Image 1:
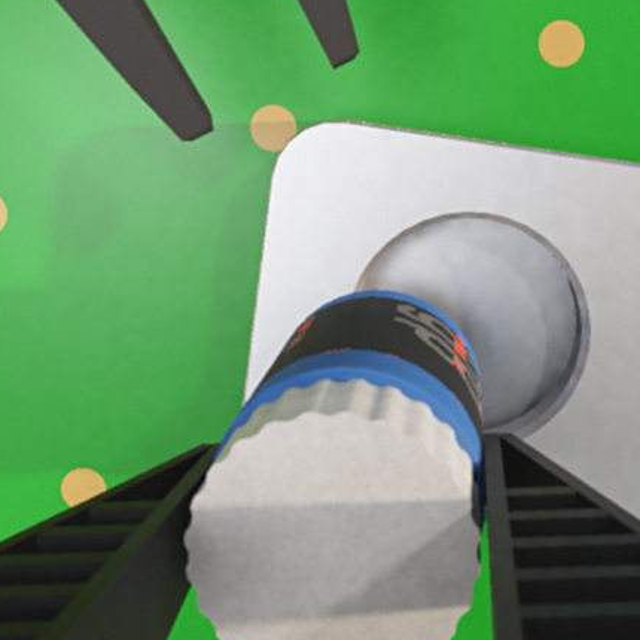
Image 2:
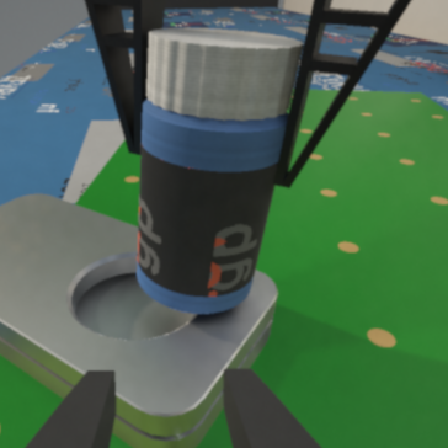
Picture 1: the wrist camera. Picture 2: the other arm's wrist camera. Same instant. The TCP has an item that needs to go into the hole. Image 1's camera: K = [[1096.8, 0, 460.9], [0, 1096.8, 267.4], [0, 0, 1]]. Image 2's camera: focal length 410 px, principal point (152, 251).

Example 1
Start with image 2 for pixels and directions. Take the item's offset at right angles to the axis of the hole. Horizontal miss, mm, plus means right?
16 mm
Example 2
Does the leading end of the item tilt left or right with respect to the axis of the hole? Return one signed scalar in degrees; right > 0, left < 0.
-3.6
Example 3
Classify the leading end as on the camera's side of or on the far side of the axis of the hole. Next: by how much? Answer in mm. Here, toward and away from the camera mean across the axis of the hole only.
1 mm to the far side
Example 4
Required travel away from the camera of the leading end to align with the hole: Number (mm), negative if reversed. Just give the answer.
-1
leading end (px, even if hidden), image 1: (379, 386)
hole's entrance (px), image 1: (468, 334)
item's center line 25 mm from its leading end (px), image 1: (364, 439)
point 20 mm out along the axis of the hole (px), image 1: (477, 363)
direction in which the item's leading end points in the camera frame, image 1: [0.00, -0.17, 0.99]
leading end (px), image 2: (193, 280)
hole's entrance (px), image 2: (136, 289)
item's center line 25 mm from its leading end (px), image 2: (203, 199)
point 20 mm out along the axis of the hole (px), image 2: (133, 228)
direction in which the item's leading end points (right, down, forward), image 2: [-0.05, 0.83, 0.55]
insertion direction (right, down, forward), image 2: [0.01, 0.83, 0.55]
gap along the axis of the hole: 3 mm
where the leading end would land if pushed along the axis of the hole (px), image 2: (192, 288)
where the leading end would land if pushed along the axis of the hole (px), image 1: (379, 382)
